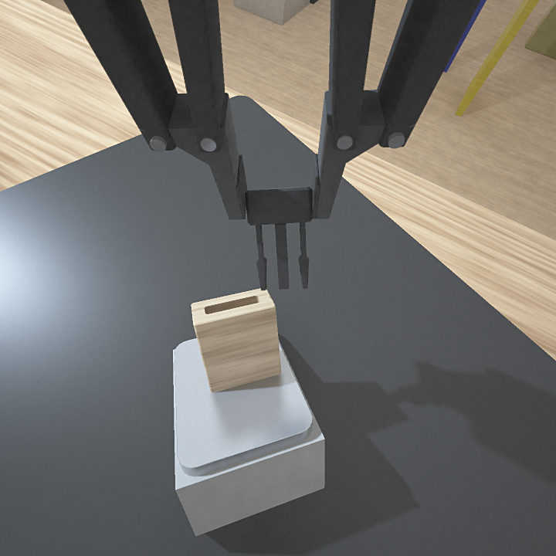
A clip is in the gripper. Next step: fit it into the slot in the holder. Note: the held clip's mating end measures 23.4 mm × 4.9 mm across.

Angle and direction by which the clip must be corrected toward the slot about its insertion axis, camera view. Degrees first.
17.6° counterclockwise

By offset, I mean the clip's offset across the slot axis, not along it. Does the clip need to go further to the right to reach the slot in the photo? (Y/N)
N

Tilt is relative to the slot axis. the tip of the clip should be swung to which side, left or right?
right

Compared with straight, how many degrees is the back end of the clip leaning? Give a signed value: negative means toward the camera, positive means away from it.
+11.5°

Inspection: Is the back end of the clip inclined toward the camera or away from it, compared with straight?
The back end is inclined 11.5° away from the camera.

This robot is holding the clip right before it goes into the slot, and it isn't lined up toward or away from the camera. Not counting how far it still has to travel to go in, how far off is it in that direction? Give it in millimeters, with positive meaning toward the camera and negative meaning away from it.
-2.5 mm

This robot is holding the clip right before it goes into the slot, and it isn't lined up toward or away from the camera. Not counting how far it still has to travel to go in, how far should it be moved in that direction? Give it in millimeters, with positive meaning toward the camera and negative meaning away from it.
+2.5 mm

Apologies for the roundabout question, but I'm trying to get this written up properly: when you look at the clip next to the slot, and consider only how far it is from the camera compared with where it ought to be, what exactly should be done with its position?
Move it closer to the camera
